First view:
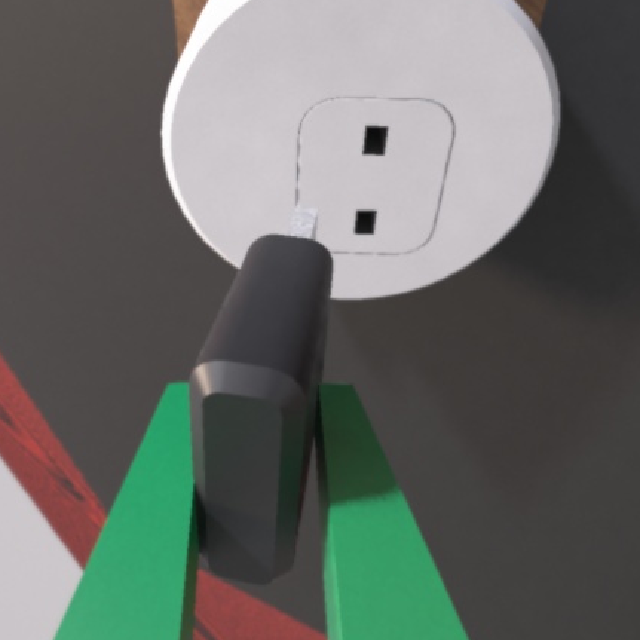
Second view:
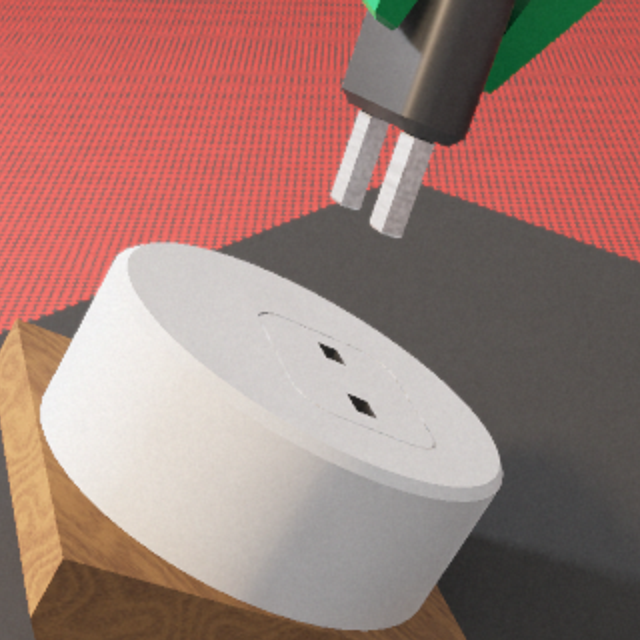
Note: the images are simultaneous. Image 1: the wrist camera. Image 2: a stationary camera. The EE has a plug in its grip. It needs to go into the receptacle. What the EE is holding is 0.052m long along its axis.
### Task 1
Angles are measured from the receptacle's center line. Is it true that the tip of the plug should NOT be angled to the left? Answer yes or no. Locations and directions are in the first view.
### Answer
no
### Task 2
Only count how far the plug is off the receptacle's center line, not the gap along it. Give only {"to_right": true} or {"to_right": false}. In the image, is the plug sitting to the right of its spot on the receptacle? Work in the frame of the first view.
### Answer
{"to_right": false}
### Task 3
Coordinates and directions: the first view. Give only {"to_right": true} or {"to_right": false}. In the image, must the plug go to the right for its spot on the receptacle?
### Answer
{"to_right": true}
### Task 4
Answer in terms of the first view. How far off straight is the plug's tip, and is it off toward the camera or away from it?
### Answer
10°, away from the camera
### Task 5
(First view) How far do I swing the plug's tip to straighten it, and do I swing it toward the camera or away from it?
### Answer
10°, toward the camera
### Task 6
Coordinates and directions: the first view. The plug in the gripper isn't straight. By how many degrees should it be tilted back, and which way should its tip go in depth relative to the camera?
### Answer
10°, tip toward the camera
